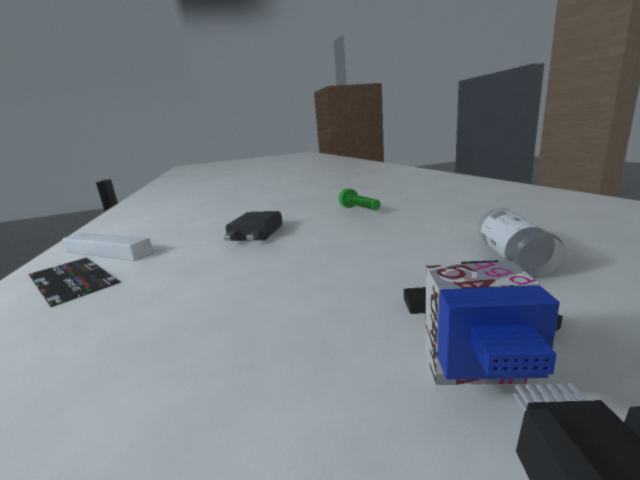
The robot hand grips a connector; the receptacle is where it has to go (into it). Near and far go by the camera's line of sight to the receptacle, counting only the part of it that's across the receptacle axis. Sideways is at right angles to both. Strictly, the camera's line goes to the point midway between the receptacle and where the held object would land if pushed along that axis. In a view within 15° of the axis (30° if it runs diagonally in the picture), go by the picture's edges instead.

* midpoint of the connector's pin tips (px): (542, 389)
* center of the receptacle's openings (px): (521, 365)
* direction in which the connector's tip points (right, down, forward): [-0.02, -0.32, 0.95]
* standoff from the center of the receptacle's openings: 8 mm
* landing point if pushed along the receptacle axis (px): (526, 367)
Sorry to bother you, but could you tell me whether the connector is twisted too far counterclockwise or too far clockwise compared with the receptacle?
Clockwise
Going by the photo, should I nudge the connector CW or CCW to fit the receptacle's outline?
Nudge it 4° CCW.
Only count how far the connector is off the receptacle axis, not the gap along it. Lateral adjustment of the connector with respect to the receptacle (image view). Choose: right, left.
Left
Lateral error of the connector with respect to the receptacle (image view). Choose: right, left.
Right
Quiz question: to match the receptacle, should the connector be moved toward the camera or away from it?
Toward it
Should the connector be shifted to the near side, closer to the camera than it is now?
Yes
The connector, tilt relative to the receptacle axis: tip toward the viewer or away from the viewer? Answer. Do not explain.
toward
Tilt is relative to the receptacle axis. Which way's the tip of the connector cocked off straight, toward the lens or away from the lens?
Toward
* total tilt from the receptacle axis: 5°
